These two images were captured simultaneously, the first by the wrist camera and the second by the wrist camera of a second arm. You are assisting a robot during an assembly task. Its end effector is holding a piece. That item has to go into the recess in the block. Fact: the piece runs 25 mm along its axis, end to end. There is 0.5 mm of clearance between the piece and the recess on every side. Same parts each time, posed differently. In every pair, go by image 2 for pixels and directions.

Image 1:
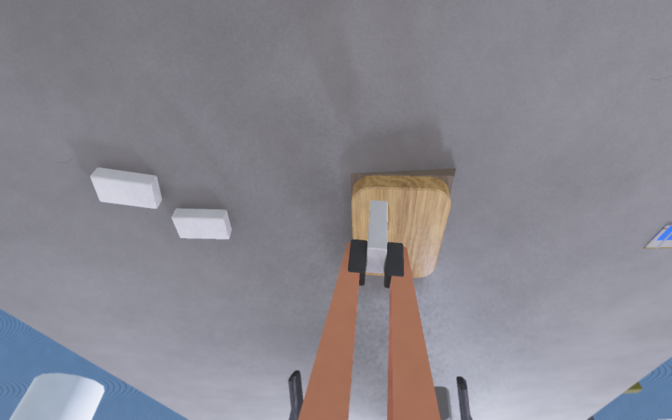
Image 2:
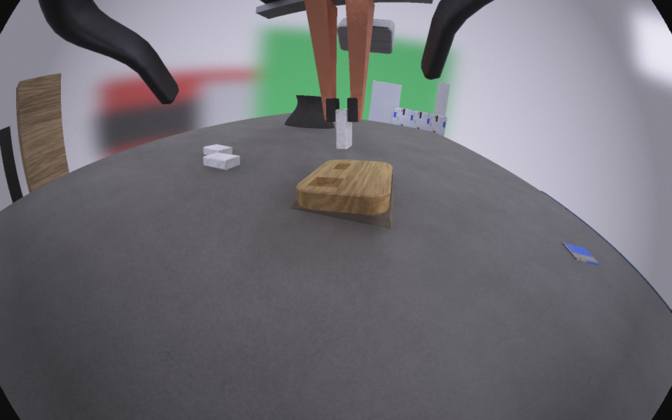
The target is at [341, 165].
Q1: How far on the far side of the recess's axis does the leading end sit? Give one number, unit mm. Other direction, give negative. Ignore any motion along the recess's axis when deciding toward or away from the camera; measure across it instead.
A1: 13.1
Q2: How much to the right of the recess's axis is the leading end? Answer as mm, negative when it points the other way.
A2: 1.9
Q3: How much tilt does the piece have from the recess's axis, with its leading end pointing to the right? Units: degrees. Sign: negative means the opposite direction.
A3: 1
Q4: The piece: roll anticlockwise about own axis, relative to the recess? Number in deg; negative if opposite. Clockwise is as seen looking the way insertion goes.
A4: -2
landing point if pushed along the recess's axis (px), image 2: [344, 161]

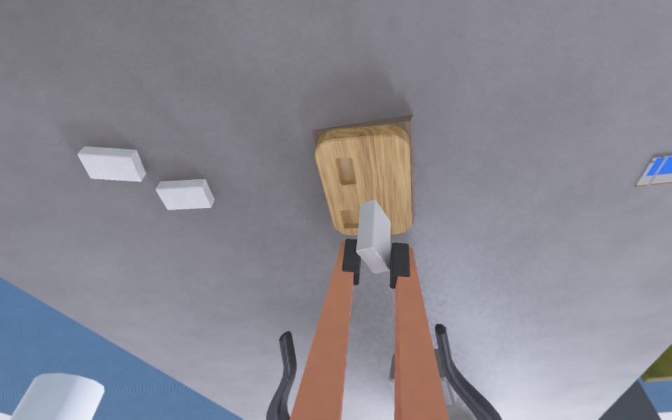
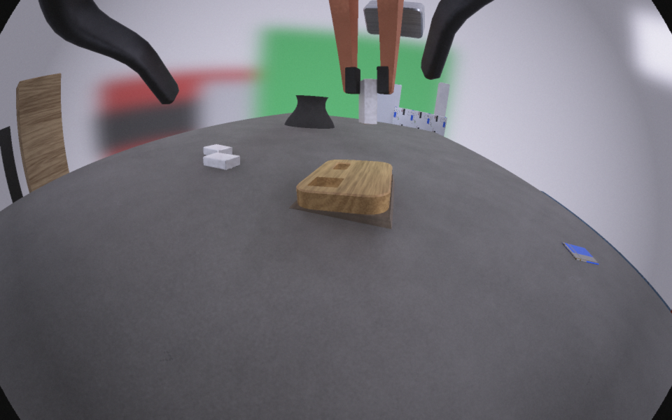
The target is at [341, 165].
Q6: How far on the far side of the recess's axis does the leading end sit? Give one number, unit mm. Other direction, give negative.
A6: -4.4
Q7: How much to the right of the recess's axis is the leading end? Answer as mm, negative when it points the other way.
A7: 15.2
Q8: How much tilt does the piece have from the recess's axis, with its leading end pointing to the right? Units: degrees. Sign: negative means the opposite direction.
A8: 0
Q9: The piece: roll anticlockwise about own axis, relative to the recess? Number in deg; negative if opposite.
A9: 21
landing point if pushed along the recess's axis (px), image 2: [366, 167]

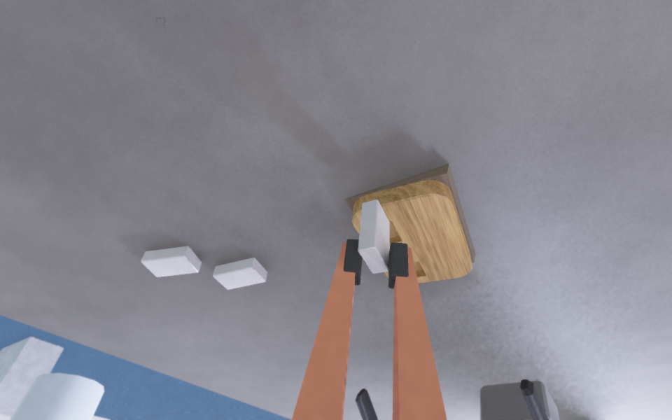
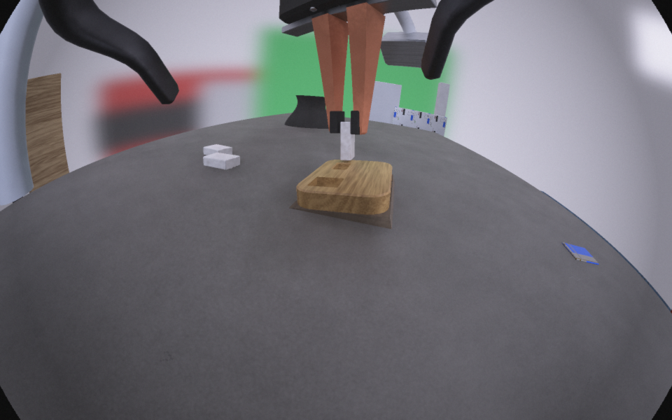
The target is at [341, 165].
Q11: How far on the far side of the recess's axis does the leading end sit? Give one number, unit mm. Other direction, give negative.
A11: 16.1
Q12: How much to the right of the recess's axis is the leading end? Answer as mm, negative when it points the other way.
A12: 3.9
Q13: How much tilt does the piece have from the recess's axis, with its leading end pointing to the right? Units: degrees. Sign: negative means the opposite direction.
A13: -1
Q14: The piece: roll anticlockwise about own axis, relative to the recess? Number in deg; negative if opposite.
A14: 0
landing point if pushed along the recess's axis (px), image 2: [347, 160]

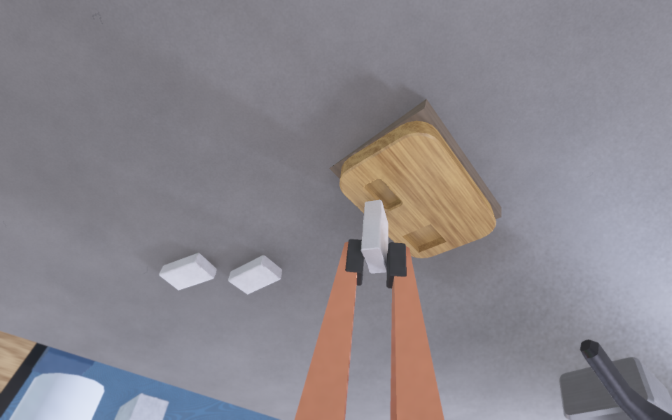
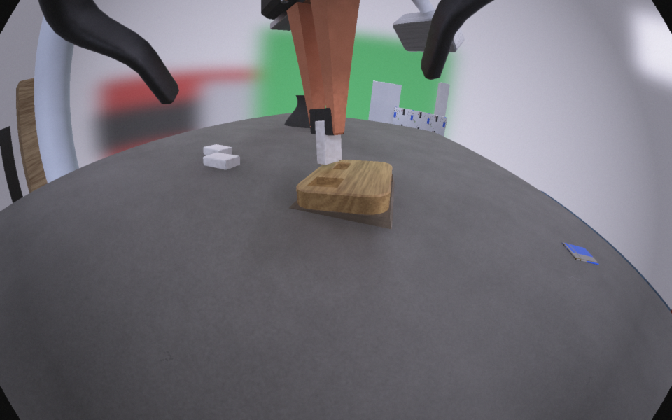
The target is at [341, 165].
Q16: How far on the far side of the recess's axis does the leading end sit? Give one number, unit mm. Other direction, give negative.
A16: -2.8
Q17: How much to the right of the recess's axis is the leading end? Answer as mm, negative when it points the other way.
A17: -7.1
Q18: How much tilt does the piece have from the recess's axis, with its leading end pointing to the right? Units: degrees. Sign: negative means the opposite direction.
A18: 2
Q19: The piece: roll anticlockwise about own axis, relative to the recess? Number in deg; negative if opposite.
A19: -24
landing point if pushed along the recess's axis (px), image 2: [330, 167]

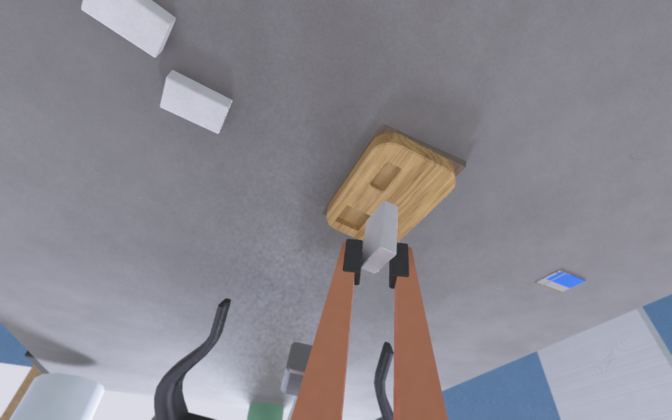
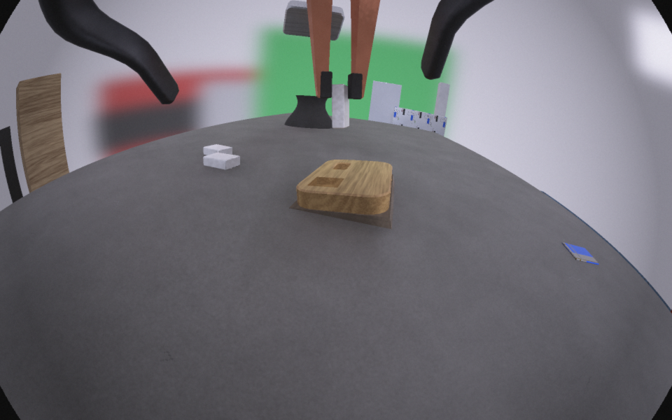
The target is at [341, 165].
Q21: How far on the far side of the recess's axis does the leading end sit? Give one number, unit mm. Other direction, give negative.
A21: -0.5
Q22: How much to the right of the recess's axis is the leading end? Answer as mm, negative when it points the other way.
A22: -0.1
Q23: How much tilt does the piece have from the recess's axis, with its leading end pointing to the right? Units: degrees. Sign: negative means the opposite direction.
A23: 0
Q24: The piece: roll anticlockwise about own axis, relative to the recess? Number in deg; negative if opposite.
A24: 0
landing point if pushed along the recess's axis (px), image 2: [341, 165]
